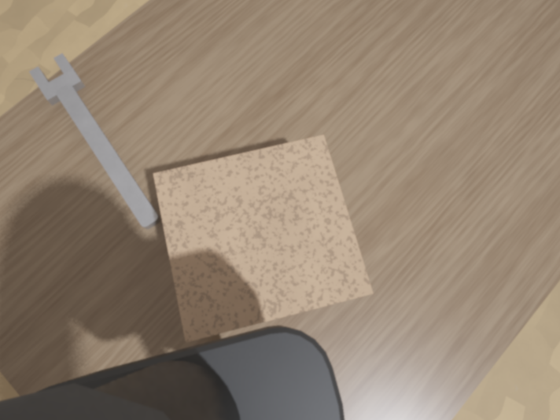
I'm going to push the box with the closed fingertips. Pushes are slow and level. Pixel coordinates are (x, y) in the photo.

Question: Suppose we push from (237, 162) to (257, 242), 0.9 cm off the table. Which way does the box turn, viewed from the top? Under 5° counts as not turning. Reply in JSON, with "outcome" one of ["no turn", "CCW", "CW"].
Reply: {"outcome": "no turn"}

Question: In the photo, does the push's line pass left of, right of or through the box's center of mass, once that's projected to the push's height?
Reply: Through it

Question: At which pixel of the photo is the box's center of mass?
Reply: (259, 241)

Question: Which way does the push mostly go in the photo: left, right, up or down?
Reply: down
